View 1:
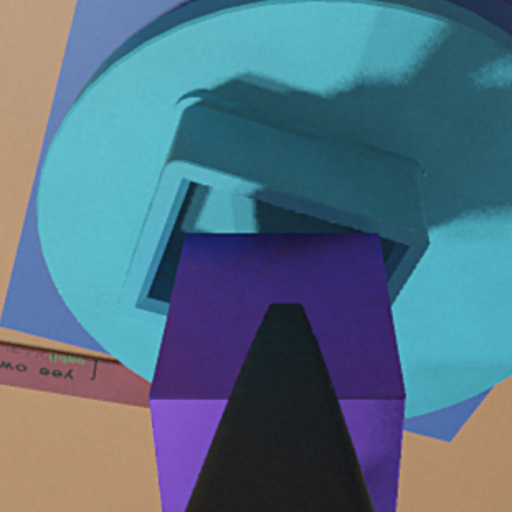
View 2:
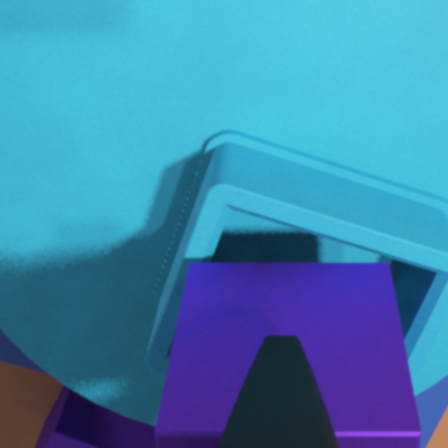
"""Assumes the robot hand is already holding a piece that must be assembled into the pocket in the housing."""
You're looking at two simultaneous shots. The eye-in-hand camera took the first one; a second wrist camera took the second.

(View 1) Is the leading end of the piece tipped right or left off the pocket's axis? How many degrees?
Left, 1°
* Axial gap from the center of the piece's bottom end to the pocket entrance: 2.0 mm

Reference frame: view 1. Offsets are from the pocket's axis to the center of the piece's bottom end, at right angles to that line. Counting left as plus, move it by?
3.7 mm

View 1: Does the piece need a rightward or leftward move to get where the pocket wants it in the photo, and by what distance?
Leftward, 3.7 mm

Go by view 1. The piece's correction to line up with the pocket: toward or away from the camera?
Toward

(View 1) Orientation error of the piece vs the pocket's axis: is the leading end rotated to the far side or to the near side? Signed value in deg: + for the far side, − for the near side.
5

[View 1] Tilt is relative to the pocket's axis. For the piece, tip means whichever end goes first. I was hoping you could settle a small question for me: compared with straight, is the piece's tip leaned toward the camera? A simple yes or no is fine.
No

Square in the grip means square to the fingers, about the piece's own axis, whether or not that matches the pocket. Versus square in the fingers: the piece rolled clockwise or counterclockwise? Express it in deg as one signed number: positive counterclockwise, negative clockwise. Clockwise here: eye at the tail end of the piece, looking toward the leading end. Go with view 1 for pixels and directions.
0
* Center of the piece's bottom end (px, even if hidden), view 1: [283, 287]

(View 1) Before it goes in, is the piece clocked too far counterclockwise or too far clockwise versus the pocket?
counterclockwise

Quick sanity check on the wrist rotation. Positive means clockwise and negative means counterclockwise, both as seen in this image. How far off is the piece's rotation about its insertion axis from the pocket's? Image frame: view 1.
-20°
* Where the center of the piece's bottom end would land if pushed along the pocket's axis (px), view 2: [289, 314]
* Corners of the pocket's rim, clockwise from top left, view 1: [189, 186], [398, 249], [334, 355], [144, 304]
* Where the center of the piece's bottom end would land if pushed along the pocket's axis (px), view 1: [283, 280]
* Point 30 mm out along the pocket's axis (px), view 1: [256, 405]
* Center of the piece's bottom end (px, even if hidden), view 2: [289, 320]
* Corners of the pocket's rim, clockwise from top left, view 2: [230, 214], [439, 278], [373, 410], [175, 355]
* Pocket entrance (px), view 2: [305, 317]
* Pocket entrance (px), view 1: [267, 277]

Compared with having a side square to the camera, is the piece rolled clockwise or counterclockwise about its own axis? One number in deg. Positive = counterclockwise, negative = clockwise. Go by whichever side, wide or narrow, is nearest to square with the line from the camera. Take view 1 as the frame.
2
